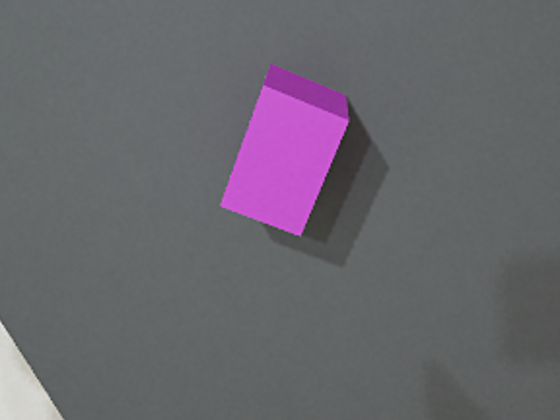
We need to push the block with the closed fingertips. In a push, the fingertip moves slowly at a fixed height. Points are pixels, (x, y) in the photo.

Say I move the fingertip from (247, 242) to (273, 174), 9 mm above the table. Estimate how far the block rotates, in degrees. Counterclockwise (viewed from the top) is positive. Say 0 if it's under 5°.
0
